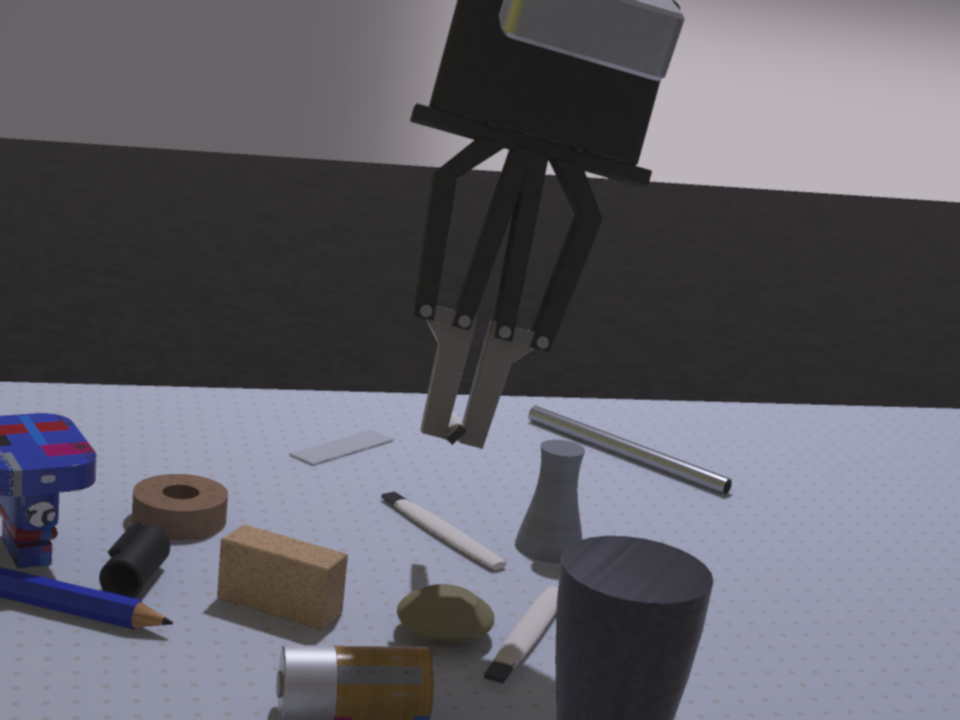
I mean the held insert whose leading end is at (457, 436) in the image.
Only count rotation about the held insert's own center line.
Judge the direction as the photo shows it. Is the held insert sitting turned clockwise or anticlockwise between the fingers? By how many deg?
clockwise, 31°

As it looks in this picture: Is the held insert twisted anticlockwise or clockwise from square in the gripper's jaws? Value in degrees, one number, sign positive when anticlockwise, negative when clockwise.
-31

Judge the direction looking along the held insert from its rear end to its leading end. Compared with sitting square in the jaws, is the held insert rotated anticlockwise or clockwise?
anticlockwise
